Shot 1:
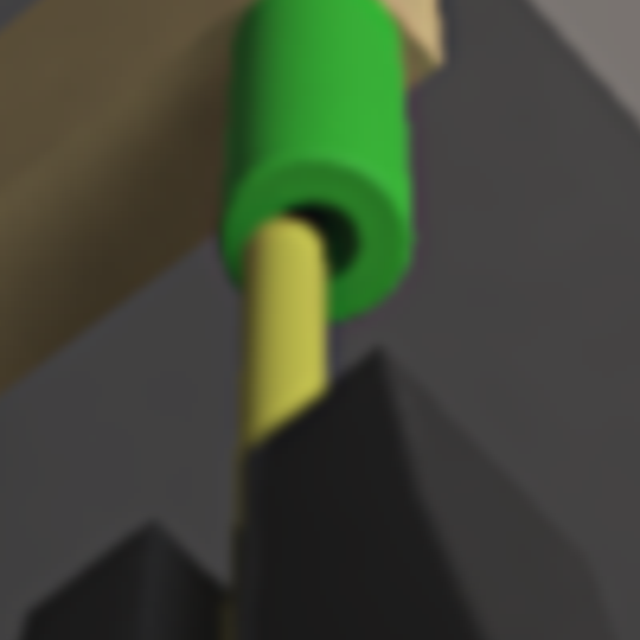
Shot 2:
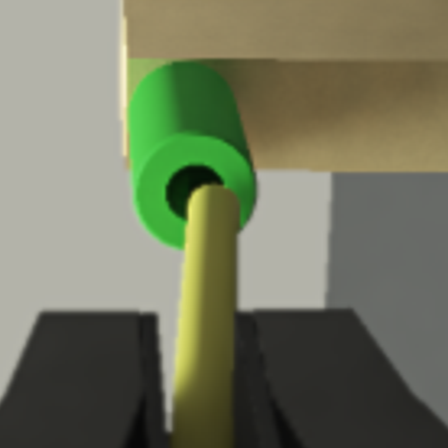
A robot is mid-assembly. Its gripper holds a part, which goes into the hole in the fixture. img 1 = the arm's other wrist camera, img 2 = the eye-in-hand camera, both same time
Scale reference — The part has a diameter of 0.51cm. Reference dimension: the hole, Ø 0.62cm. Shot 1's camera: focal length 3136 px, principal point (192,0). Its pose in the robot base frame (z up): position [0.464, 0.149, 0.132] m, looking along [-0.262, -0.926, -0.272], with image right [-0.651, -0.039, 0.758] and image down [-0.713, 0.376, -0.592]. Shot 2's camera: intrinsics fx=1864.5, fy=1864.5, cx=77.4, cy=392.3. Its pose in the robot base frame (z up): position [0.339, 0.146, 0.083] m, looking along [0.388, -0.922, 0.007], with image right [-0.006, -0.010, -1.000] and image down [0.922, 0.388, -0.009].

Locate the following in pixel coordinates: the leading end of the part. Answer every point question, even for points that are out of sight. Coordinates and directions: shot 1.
(282,258)

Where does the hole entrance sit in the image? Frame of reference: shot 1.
(314,242)

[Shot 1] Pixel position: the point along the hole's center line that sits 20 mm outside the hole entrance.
(313,391)

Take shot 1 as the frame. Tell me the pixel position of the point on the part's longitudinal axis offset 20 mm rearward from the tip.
(281,378)

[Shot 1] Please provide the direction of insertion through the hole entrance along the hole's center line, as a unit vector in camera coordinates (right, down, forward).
[0.04, -0.38, 0.93]

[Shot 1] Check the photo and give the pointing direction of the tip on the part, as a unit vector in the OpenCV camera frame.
[0.03, -0.28, 0.96]

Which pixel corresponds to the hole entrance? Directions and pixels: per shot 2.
(195,193)

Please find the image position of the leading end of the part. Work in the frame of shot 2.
(214,208)

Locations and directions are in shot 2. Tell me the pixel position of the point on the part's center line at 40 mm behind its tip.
(204,385)

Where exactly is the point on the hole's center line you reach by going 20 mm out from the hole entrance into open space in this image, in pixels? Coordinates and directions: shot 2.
(205,256)

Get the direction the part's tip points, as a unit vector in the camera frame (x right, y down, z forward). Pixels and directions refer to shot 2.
[0.08, -0.45, 0.89]

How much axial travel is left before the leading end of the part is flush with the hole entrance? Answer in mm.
1.6 mm

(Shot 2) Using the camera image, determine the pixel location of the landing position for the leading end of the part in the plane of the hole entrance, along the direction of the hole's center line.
(213,203)

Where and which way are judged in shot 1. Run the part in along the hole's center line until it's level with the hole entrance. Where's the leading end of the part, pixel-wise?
(282,247)

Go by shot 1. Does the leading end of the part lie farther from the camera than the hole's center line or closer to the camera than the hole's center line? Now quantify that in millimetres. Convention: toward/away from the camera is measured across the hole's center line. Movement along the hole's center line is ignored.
farther, 0.4 mm

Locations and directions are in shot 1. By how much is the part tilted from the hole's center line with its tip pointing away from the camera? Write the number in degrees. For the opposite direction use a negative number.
6

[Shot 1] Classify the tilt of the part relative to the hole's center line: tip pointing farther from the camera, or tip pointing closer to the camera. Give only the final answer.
farther
